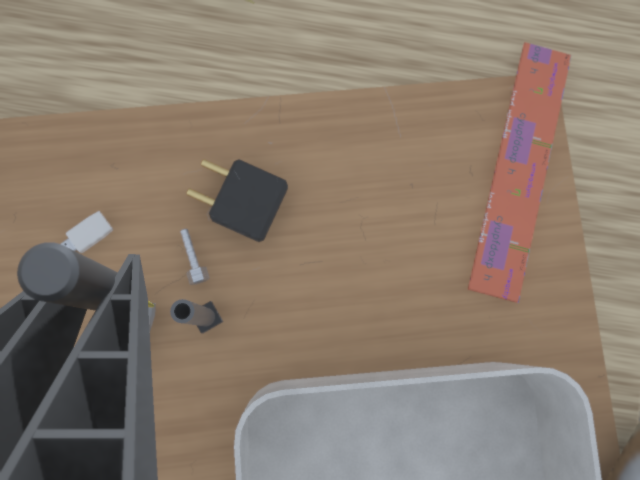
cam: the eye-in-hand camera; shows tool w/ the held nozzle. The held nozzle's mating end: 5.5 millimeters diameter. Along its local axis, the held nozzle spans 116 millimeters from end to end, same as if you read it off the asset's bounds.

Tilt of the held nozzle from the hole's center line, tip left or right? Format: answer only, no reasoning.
left
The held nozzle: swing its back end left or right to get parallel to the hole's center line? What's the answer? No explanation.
left
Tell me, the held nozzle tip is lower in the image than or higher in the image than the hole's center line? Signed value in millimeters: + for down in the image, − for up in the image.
0.6
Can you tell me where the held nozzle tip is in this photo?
(152, 305)
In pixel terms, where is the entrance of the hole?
(182, 311)
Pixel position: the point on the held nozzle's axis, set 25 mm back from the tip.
(140, 301)
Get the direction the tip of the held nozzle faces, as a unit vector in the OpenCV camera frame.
[-0.11, 0.15, 0.98]
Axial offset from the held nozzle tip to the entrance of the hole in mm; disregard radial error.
Unclear from nearly end-on: about 37 to 66 mm. A look from the side would settle it.
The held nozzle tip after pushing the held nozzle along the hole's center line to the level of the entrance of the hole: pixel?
(181, 312)
